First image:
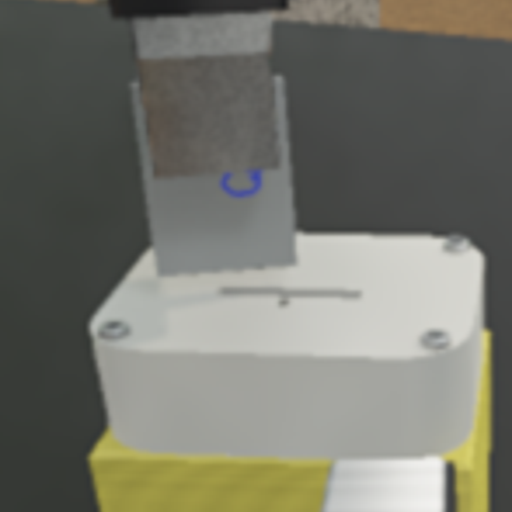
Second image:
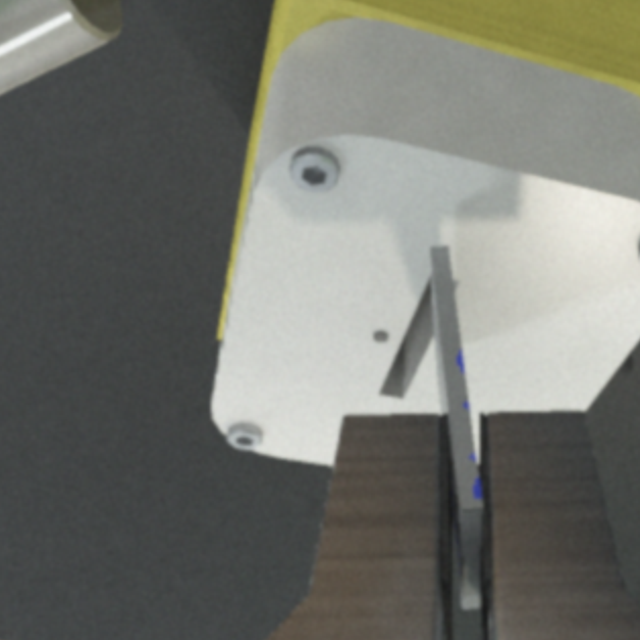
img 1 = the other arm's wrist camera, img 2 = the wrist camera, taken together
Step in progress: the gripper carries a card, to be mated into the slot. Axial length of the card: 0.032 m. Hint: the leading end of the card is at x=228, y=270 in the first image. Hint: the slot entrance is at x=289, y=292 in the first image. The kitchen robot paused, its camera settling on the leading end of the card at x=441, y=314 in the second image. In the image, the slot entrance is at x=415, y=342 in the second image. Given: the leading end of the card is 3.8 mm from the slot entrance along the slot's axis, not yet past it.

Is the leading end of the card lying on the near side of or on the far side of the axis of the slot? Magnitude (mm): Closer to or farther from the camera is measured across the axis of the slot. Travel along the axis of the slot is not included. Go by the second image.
Near side, 10.1 mm

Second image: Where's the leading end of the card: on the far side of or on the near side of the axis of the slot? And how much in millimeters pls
Near side, 10.1 mm

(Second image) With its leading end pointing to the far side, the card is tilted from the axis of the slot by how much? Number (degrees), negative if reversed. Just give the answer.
-1

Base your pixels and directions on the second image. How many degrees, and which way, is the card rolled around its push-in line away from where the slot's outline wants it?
19° counterclockwise.

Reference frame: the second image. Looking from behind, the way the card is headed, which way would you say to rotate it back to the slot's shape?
Clockwise.

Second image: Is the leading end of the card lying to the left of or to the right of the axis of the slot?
Right

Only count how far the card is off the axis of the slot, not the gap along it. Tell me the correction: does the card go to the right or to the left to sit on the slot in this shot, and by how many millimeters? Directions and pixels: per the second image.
To the left, 3.2 millimeters

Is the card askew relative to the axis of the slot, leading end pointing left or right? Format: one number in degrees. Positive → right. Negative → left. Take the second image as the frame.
-5

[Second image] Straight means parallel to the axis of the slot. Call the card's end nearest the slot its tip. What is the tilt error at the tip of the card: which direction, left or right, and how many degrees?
Left, 5°
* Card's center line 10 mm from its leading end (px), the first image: x=222, y=214
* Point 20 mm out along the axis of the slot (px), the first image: x=278, y=182
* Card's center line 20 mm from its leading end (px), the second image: x=459, y=461
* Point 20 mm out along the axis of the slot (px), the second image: x=413, y=476
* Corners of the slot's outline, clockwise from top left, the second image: x=430, y=274, x=460, y=281, x=403, y=399, x=377, y=394
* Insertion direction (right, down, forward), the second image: [-0.02, -0.83, 0.56]
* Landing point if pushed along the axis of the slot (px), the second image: x=441, y=290
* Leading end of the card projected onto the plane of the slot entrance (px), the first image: x=230, y=290

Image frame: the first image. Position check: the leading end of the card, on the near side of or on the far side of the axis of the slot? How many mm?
Far side, 3.1 mm

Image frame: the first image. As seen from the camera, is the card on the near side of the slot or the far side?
far
